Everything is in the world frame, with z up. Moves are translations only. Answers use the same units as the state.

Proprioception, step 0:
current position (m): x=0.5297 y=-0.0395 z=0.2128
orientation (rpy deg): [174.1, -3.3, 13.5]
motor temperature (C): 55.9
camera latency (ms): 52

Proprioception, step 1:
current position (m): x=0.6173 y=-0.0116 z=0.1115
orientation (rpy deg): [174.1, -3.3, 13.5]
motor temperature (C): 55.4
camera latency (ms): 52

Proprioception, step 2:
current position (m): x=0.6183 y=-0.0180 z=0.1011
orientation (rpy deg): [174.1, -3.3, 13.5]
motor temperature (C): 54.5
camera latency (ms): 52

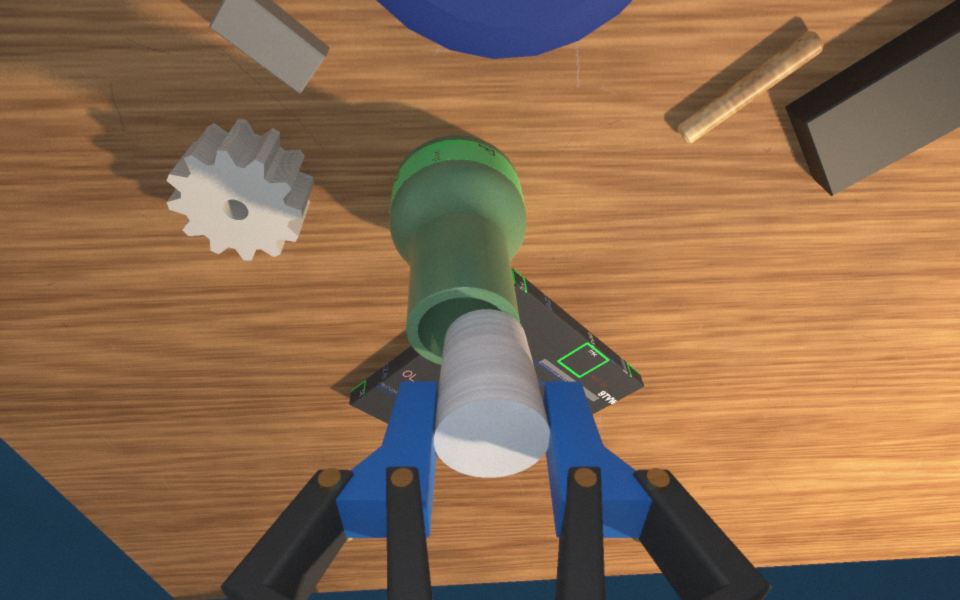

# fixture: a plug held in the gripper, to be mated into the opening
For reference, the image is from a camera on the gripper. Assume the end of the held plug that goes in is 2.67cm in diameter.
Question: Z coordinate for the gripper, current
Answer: 0.1011
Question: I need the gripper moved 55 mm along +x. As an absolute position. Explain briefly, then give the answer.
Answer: Now at x=0.6183 y=-0.0180 z=0.1011
Move by x=0.0550 y=0.0000 z=0.0000
x: 0.6183 + 0.0550 = 0.6733
y: -0.0180 + 0.0000 = -0.0180
z: 0.1011 + 0.0000 = 0.1011
Answer: x=0.6733 y=-0.0180 z=0.1011
